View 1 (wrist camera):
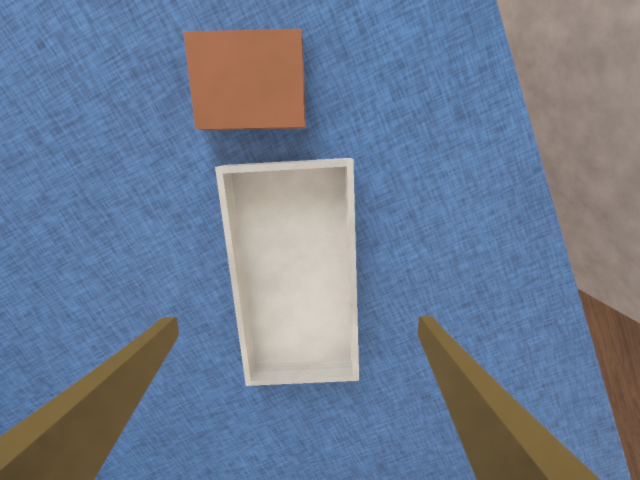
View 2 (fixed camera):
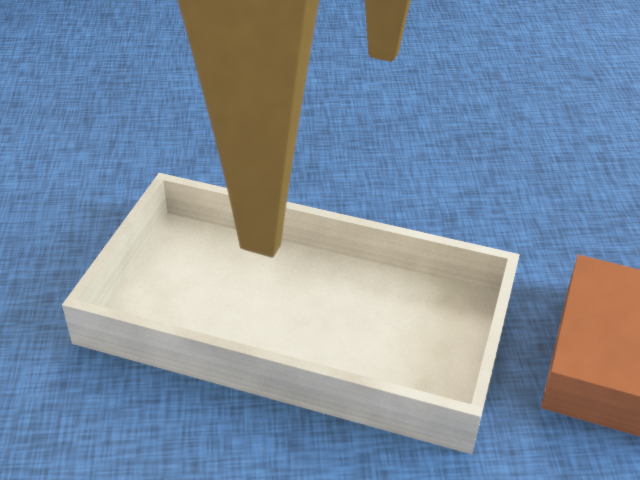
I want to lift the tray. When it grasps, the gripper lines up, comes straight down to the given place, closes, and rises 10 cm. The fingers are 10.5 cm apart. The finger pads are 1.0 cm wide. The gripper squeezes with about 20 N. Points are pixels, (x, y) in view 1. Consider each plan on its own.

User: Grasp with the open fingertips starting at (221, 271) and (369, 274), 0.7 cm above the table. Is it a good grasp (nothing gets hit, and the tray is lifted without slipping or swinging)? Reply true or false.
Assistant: true

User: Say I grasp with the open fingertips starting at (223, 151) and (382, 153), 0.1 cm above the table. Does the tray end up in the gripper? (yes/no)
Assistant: no

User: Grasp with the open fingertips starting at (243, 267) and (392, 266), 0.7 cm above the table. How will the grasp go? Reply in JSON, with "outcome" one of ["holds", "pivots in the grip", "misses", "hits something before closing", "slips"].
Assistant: {"outcome": "hits something before closing"}

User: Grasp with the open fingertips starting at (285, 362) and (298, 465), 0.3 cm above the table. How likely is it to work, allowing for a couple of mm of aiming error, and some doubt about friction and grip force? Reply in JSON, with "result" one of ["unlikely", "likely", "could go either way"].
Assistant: {"result": "could go either way"}

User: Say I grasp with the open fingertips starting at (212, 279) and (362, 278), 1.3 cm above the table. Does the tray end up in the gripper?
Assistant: Yes

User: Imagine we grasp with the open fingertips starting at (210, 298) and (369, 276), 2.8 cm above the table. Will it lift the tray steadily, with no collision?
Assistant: No

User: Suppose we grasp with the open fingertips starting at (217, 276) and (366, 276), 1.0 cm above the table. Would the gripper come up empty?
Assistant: No

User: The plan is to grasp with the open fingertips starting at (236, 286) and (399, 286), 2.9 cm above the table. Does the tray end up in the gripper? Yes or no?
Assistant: No

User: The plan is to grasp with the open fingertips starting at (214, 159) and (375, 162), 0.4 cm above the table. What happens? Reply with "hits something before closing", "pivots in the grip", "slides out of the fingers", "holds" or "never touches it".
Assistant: holds
